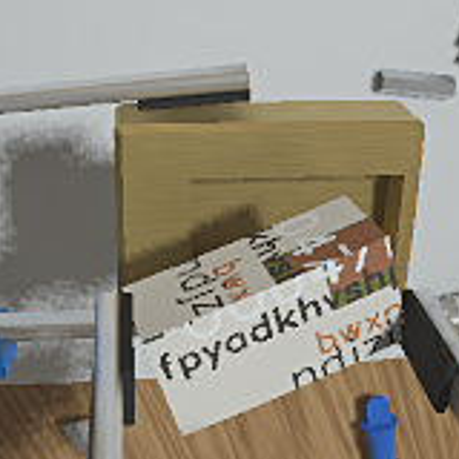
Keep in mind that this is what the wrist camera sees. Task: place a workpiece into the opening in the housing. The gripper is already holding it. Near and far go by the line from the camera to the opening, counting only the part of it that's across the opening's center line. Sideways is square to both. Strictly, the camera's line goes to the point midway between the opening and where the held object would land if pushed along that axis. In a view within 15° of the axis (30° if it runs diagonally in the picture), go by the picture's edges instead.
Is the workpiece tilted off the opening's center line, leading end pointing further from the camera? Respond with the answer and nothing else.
no

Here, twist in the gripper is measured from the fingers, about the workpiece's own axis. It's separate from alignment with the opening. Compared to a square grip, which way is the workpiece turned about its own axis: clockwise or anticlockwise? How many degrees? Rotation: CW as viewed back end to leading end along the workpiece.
anticlockwise, 20 deg

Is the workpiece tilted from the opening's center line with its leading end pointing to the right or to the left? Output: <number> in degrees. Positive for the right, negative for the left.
-9

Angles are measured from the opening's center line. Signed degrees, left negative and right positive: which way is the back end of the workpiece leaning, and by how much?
+9°

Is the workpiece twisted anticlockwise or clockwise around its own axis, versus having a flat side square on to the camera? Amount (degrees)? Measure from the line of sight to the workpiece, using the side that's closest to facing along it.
clockwise, 12 deg

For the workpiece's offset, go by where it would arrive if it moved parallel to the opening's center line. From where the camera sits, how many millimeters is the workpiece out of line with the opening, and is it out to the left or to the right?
15 mm, to the left

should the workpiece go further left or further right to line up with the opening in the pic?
further right

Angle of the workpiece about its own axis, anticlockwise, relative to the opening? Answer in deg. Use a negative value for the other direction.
18

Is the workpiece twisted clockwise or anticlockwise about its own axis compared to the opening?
anticlockwise
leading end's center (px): (251, 290)
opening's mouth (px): (297, 231)
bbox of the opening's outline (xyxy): [190, 174, 404, 285]
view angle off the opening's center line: 28 deg
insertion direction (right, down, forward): [-0.01, -0.35, 0.94]
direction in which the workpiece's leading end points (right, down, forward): [-0.18, -0.36, 0.92]
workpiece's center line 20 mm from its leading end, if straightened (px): (265, 338)
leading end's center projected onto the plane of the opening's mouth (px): (234, 233)
